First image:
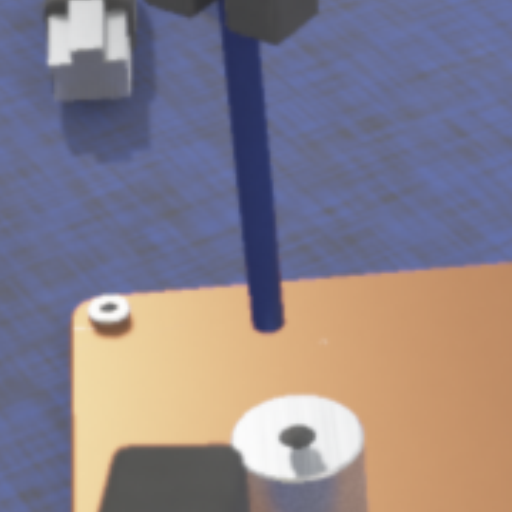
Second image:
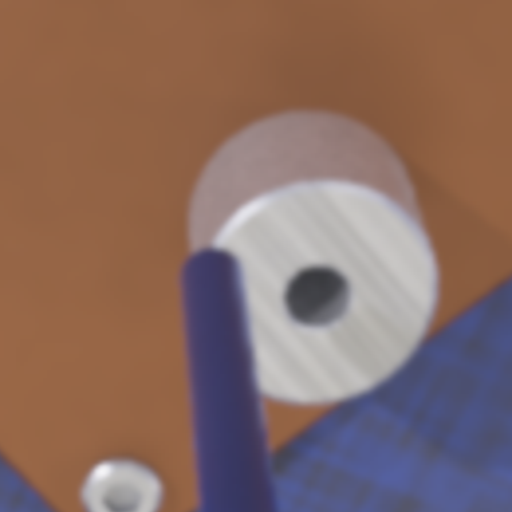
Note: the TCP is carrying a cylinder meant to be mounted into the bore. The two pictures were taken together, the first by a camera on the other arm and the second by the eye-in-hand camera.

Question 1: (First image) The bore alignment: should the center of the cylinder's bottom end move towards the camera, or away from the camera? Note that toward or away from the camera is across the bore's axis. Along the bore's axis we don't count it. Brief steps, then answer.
The first image: tip at [268, 326], bore at [297, 436]
The second image: tip at [212, 275], bore at [317, 298]
Let g be the gap along the axis, d the offset away from the first image's camera, and s the offset to the right in the first image
s ≈ -2.3 mm
In the first image it looks 13.2 mm out along the axis: 0.77 g + 0.63 d = 13.2
In the second image it looks -2.9 mm out along the axis: 0.4 g - 0.83 d - 0.39 s = -2.9
Solving: g = 9.6 mm, d = 9.2 mm
Answer: towards
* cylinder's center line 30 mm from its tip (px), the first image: [247, 107]
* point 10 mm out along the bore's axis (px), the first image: [292, 369]
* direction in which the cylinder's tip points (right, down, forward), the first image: [0.04, 0.72, 0.70]
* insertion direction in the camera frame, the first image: [0.03, 0.72, 0.69]
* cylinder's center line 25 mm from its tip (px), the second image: [232, 459]
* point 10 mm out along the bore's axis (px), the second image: [330, 361]
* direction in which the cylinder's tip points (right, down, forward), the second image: [0.03, -0.56, 0.83]
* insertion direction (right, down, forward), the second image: [0.03, -0.55, 0.83]
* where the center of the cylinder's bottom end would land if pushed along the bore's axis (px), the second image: [204, 217]
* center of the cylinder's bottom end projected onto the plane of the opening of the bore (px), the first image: [274, 389]
